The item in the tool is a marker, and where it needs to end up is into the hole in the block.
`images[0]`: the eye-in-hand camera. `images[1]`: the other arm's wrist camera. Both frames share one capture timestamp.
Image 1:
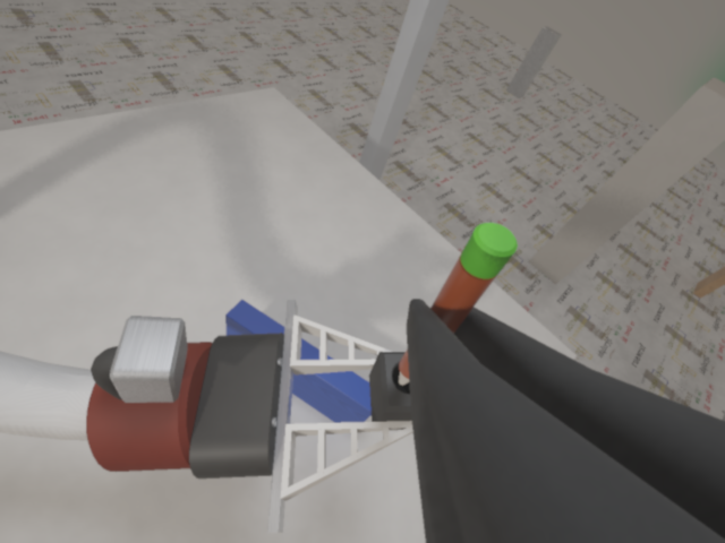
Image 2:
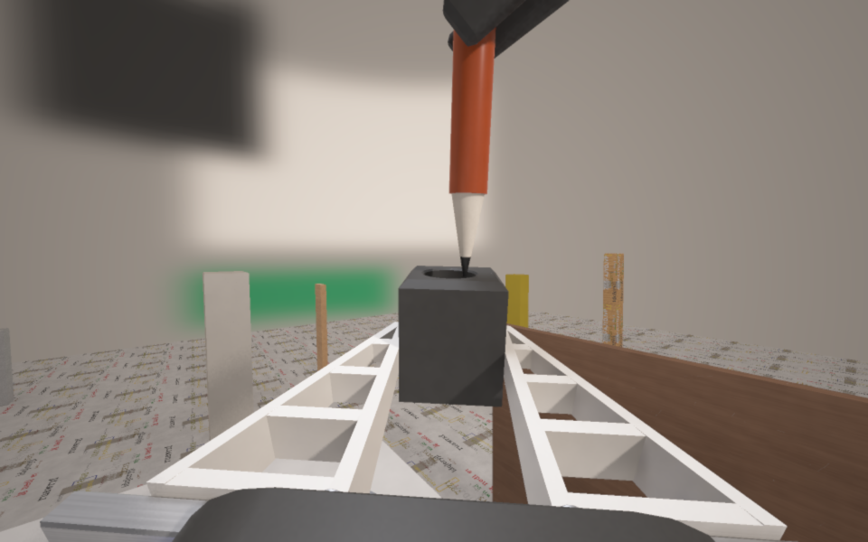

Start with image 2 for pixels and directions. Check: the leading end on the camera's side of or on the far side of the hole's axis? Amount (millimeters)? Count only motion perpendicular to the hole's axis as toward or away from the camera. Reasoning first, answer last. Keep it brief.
Image 2: leading end at [464, 276], hole at [449, 272]
Image 1: leading end at [399, 385], hole at [408, 376]
Let g be the gap along the axis, d the offset away from image 2's camera, and s the offset to the right in image 2
s ≈ 5.2 mm
In image 2 it looks -0.9 mm out along the axis: 0.98 g + 0.18 d = -0.9
In image 1 it looks -1.4 mm across the axis (right is positive): 0.79 d + 0.61 s = -1.4
Solving: g = 0.1 mm, d = -5.8 mm
Answer: camera's side, 5.8 mm
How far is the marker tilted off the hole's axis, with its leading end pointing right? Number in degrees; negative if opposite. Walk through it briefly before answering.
Leading end at [464, 276]
50 mm back along its center line: [471, 115]
If it were straight, that would be at [470, 115]
The difference has a component of 1.0 px right
At about 3.3 px/mm, that's 1.0 / 3.3 = 0.3 mm
Its rear end leans asin(0.3 / 50) = 0° that way
Answer: 0
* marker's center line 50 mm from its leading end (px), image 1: [424, 347]
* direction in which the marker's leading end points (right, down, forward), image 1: [-0.12, 0.58, 0.81]
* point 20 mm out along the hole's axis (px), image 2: [451, 215]
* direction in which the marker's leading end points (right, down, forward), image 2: [-0.02, 0.98, 0.19]
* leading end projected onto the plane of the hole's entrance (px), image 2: [464, 276]
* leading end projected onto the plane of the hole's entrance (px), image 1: [399, 385]
